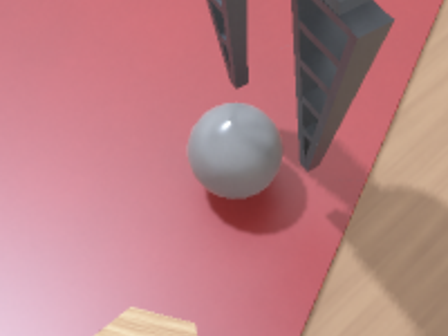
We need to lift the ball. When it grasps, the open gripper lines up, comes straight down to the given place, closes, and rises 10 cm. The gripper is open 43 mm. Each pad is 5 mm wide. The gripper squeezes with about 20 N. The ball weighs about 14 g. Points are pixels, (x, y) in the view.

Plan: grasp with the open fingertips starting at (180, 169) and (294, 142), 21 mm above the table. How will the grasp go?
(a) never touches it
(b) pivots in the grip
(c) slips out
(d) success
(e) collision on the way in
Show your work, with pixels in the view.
Way in: clear.
The fingers overlap it by 14 mm from their tips.
Width at the pads: 33 mm
Once gripped, the pads press on it about 15° from head-on.
Weight: about 14 g
Center of mass: (235, 150), 6 mm horizontally from the middle of where it's gripped
The pads can hold that.
Answer: d
